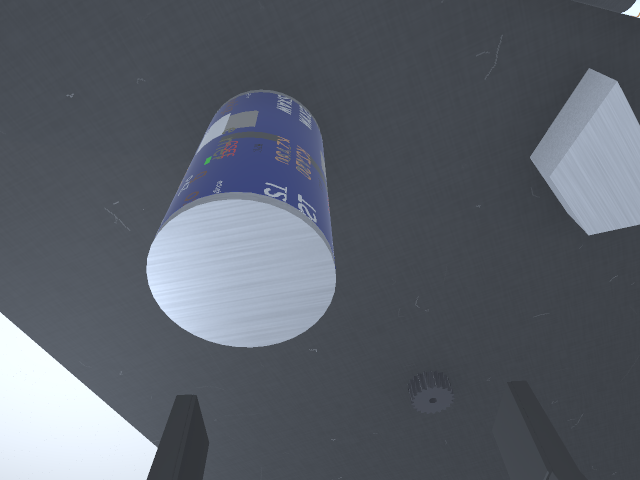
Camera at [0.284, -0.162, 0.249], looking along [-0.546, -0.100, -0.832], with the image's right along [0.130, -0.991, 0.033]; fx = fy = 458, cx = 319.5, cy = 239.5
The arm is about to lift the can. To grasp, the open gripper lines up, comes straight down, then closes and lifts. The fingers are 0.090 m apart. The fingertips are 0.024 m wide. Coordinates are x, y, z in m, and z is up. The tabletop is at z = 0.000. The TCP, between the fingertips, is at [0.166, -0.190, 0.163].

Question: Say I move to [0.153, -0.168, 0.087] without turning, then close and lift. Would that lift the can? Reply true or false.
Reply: false

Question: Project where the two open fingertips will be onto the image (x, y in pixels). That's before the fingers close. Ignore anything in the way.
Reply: [184, 286] and [383, 279]

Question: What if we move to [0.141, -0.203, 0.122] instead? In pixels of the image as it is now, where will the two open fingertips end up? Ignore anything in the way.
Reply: [254, 370] and [473, 361]
